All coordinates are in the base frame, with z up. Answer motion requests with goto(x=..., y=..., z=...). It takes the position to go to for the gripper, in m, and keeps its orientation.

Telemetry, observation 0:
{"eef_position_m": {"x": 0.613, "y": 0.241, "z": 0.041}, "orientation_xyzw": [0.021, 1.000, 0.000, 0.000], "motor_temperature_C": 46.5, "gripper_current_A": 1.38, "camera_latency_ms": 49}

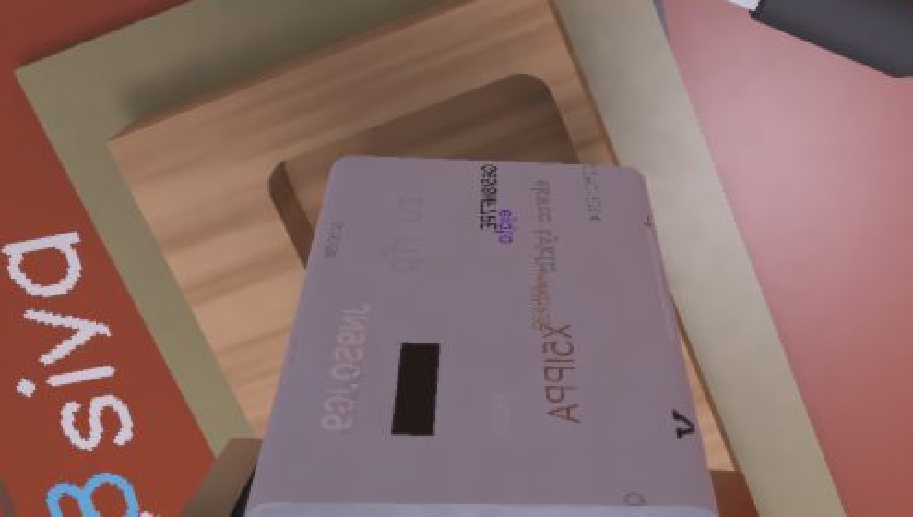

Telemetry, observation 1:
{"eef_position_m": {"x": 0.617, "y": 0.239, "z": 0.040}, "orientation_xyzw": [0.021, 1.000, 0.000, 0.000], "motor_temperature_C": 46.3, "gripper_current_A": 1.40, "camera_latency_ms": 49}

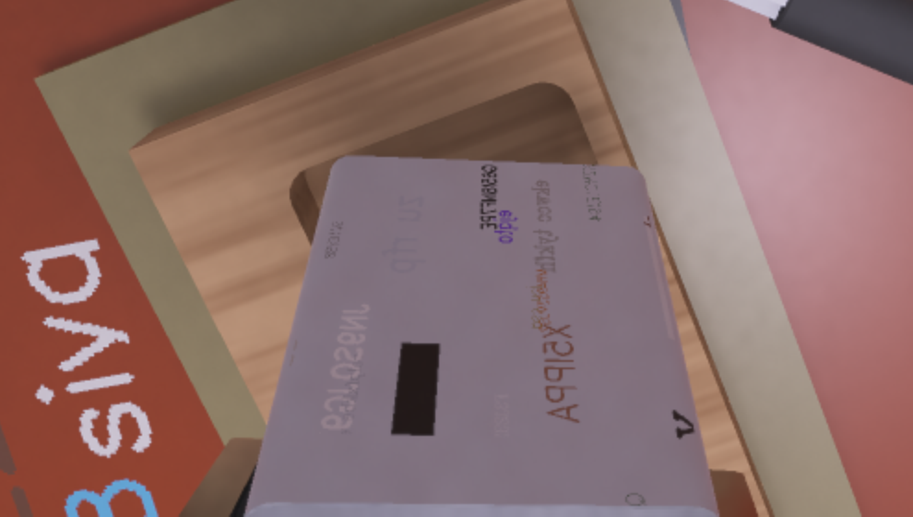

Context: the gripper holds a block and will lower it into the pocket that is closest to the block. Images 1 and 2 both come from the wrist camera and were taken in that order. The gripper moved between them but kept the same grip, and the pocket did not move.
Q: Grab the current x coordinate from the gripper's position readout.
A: 0.617

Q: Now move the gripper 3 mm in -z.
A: goto(x=0.617, y=0.239, z=0.037)

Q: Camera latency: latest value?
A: 49 ms

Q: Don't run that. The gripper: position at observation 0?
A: {"x": 0.613, "y": 0.241, "z": 0.041}
